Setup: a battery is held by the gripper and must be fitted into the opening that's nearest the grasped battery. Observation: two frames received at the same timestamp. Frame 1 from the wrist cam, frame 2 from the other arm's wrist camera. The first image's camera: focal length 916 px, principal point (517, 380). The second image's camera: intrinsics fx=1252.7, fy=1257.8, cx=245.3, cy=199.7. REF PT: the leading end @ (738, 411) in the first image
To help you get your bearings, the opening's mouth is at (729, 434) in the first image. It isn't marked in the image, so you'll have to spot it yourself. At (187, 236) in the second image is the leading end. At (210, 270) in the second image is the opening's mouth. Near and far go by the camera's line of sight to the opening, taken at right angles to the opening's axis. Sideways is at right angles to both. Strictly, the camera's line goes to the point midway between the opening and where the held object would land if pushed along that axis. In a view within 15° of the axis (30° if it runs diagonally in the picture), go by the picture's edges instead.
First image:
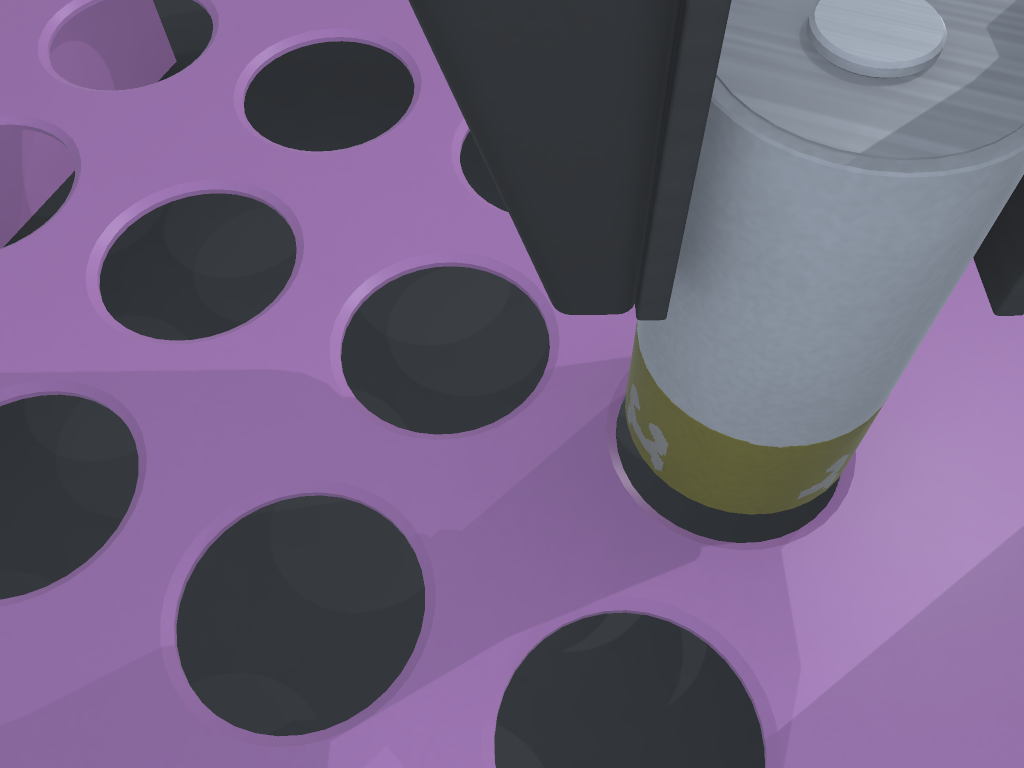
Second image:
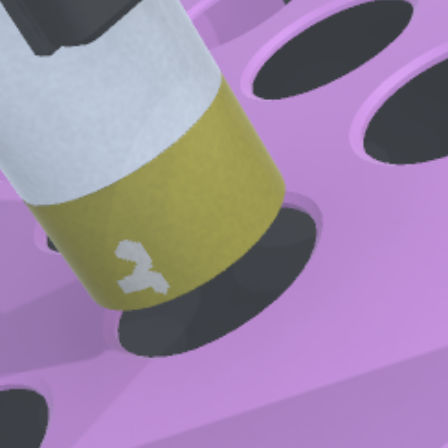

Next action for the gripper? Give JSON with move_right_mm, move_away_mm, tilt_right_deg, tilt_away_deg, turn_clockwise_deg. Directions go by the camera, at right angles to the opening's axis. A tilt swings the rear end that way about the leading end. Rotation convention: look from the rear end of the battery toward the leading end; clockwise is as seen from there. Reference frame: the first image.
{"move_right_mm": 0.0, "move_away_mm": 0.1, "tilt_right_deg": 0, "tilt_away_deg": 0, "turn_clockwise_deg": 0}
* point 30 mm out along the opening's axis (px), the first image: (789, 273)
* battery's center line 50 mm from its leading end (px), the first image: (872, 37)
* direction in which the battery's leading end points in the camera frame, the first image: [0.02, 0.54, 0.84]
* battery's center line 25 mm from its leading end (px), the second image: (72, 58)
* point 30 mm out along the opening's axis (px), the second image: (75, 60)
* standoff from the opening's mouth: 5.4 mm
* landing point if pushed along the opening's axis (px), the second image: (209, 271)
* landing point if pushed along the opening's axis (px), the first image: (730, 435)

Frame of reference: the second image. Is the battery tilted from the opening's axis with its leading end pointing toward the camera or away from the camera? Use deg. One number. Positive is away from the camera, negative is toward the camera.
-0.3
